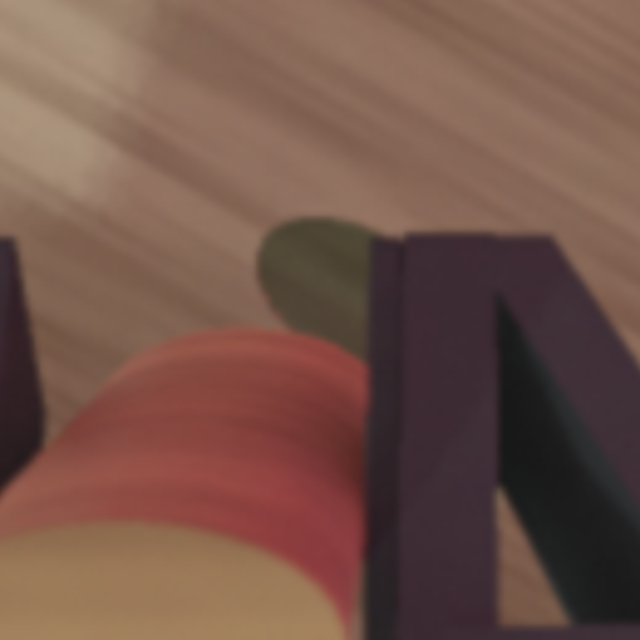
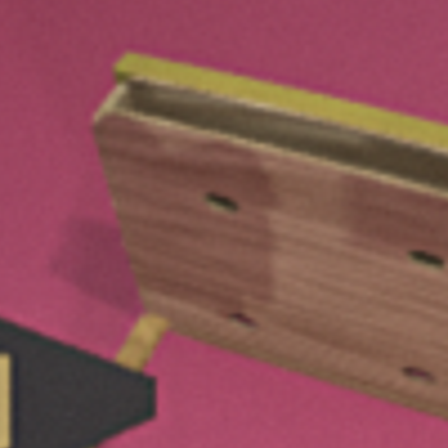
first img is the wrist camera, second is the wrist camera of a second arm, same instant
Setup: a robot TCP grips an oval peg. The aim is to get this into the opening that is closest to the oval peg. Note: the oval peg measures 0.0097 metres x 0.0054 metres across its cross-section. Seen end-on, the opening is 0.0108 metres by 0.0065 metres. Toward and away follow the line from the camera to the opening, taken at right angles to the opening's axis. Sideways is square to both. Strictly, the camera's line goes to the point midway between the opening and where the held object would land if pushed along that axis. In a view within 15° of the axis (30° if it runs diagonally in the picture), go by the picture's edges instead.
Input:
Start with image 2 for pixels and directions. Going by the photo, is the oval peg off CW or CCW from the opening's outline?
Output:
It's off 30° CCW.

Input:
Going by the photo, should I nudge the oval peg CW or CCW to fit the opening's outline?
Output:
Nudge it 30° CW.

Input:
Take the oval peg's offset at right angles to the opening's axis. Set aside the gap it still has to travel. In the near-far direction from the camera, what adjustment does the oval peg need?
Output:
Move it farther from the camera.

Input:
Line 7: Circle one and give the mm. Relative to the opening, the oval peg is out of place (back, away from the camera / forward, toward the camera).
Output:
Forward, toward the camera, 2 mm

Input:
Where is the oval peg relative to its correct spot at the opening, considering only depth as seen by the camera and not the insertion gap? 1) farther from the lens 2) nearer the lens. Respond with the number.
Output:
2

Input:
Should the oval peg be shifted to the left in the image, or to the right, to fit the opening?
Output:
It should be shifted to the left.

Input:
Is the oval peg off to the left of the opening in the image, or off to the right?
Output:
It's off to the right.

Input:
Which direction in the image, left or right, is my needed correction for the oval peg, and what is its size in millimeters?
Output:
Left, 2 mm
